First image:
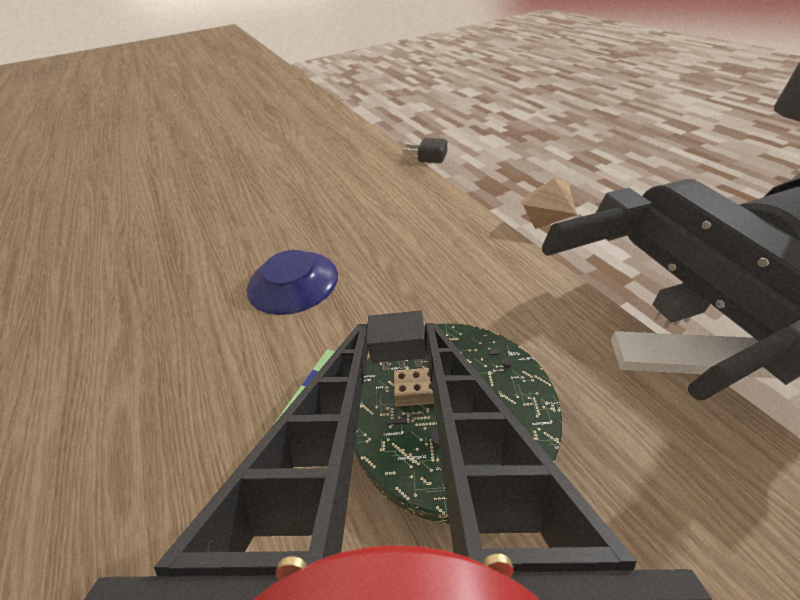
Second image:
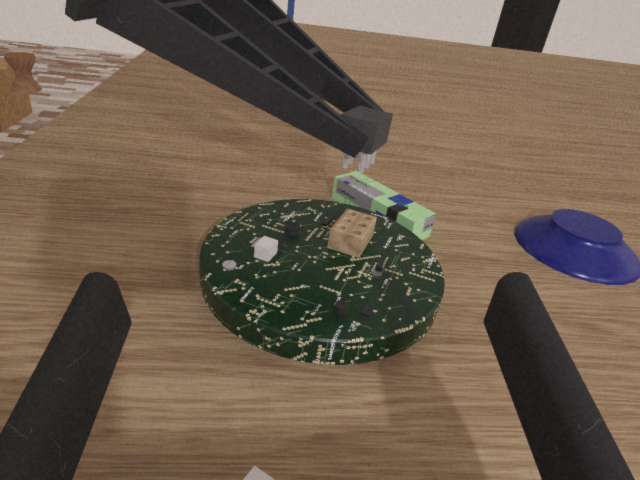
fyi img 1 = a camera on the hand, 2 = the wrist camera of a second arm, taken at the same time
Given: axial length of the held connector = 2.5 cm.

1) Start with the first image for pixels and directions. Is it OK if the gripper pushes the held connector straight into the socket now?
No. Tilt the held connector's upper end 3.7° to the right, pivoting on its lower end. Shift the held connector 6 mm to the right and 5 mm further from the camera. Then slide it straight in.
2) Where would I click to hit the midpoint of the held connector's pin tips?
[401, 359]
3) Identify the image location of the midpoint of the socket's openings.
[416, 380]
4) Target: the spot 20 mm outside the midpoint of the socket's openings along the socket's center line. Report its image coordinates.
[414, 358]
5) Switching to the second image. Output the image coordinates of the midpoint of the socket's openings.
[354, 222]
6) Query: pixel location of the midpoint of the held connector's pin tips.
[358, 164]
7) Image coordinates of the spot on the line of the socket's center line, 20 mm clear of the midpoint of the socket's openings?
[361, 185]
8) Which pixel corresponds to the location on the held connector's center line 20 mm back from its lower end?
[366, 123]
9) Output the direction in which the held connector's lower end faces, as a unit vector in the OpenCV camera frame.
[-0.15, 0.87, 0.47]
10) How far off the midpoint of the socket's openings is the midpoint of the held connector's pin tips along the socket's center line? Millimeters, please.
27 mm
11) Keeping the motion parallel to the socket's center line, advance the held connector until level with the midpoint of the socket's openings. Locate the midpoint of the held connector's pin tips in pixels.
[349, 214]
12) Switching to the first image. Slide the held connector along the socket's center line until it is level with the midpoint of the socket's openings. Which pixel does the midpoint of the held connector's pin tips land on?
[405, 389]
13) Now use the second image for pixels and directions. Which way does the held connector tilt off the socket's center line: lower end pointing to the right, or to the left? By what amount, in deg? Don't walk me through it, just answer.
left, 1.0°
